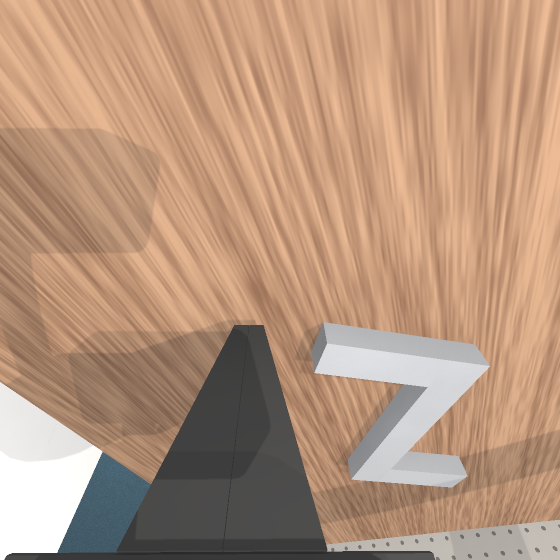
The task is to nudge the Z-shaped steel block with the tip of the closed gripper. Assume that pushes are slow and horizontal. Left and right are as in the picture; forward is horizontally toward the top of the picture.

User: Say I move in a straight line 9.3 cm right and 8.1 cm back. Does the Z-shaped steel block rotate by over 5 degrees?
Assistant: No.

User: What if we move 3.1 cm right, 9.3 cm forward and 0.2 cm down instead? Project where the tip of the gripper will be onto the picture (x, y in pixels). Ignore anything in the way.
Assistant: (346, 81)

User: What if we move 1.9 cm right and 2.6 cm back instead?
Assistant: (292, 372)
